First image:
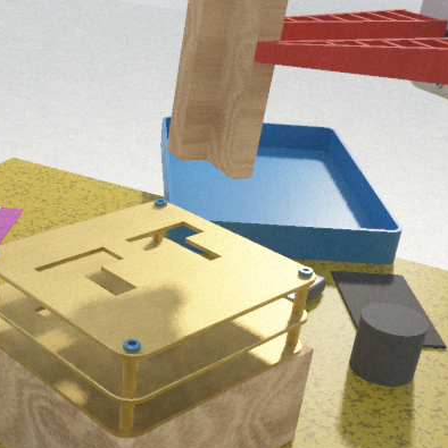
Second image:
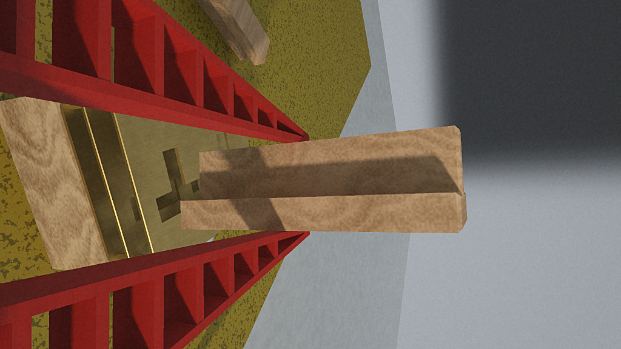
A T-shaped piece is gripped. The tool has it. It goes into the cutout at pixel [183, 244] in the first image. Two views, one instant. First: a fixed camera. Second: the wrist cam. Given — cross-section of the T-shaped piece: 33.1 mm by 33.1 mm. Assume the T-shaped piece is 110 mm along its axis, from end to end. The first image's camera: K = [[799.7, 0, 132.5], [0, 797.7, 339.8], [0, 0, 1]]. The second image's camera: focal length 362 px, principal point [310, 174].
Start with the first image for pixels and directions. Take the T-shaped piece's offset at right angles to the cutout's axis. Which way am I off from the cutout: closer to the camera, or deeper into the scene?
Deeper into the scene.

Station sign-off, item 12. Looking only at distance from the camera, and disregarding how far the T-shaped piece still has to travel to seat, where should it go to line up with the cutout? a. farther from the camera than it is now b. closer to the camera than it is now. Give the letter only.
b

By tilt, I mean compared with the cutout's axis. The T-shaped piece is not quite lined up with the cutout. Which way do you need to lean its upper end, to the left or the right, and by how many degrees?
To the left, 3.1°

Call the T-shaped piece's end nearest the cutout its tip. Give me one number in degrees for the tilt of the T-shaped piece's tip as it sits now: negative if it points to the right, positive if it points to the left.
+3.1°

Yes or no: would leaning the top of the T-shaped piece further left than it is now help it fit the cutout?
yes

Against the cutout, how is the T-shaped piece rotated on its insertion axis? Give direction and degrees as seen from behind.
Clockwise 18.2°

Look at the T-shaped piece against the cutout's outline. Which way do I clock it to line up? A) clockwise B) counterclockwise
B

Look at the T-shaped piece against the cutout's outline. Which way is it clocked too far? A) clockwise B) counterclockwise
A

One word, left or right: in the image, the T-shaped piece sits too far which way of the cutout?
right

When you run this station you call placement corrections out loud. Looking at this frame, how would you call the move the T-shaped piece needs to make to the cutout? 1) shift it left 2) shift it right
1

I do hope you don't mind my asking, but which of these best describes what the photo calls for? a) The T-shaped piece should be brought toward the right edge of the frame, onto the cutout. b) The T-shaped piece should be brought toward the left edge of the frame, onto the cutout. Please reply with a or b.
b
